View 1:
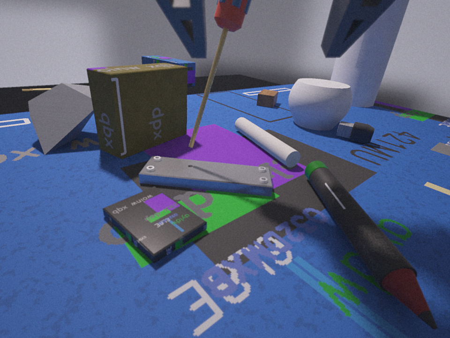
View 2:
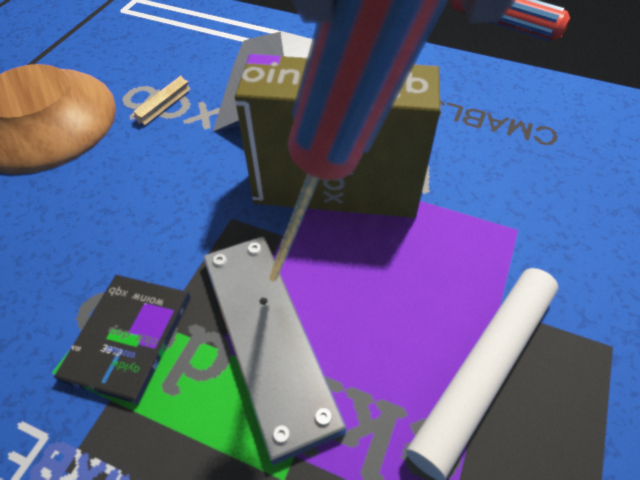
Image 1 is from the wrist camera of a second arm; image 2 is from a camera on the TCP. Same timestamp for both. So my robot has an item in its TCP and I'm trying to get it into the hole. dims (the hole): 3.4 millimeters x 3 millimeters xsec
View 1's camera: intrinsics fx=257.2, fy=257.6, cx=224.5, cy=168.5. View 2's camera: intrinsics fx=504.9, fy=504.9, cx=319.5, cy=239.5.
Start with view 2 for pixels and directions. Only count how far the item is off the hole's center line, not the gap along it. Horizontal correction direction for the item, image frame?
left

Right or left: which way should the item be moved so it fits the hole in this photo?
left

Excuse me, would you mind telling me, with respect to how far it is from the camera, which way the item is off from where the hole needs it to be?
Too far from the camera

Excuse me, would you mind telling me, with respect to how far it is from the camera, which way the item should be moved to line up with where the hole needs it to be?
Nearer the camera

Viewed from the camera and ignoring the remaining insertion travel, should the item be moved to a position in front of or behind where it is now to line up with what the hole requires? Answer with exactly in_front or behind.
in_front

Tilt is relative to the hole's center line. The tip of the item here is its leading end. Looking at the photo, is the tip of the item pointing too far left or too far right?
It's pointing too far left.

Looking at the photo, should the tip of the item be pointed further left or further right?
It should be pointed further right.

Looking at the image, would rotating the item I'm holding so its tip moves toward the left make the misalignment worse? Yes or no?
Yes

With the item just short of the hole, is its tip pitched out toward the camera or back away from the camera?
Back away from the camera
